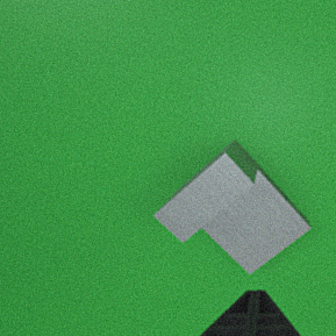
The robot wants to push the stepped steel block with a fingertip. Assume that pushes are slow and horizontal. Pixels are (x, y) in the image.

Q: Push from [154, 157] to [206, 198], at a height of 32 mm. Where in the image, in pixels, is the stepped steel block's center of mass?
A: [229, 202]

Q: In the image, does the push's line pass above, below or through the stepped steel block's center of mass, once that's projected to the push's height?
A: Through it

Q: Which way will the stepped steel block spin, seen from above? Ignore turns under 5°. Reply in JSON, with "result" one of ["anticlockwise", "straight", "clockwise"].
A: {"result": "straight"}
